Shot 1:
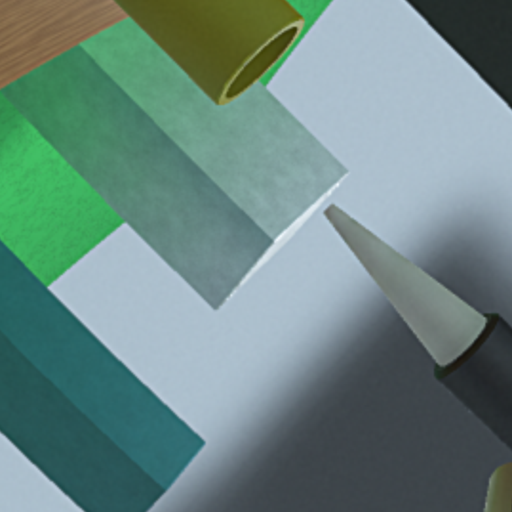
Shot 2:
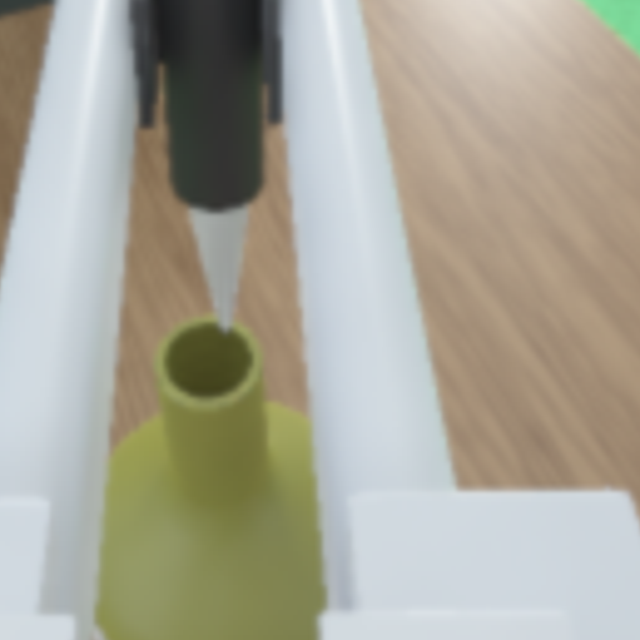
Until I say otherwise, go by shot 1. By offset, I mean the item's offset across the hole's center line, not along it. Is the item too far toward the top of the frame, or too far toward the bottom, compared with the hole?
Too far toward the bottom
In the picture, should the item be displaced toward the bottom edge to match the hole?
No
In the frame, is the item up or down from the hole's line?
It's down from the line in the frame.
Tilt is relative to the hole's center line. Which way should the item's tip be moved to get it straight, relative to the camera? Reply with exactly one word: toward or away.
away
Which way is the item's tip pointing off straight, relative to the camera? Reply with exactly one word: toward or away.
toward
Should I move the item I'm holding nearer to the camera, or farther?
I should move it farther.
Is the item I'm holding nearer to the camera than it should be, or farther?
It's nearer than it should be.
